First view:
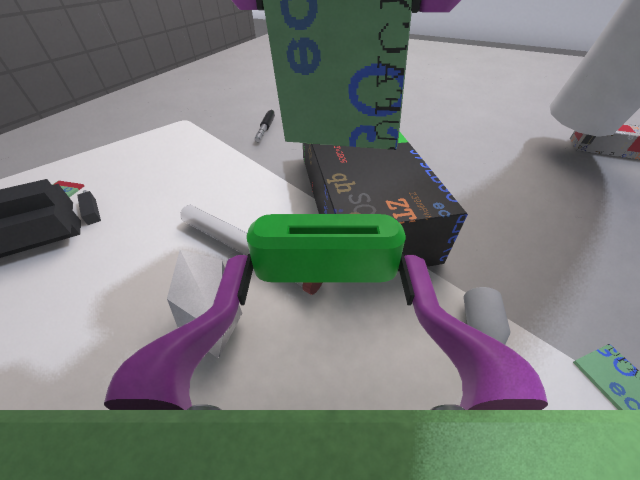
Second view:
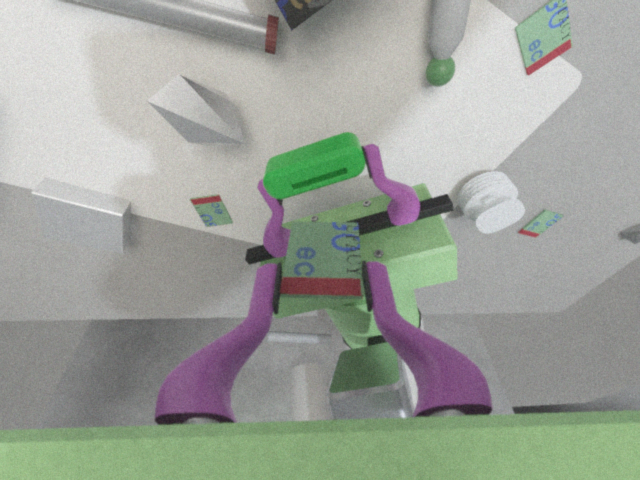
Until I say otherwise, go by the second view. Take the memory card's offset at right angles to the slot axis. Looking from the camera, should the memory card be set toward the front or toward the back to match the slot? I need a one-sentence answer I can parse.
It should be set toward the front.

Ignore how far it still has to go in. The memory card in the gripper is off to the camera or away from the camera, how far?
Away from the camera, 2.8 mm.

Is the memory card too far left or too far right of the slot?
right

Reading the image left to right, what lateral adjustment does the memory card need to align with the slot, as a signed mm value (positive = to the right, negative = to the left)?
-1.7 mm

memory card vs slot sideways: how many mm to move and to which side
1.7 mm, left

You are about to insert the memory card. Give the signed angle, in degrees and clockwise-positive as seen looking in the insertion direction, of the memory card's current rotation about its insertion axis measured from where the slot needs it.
+18°

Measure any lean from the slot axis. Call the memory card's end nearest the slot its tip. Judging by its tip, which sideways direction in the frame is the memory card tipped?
Right

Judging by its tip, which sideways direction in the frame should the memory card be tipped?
Left

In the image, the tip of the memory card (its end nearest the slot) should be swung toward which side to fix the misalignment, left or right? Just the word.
left
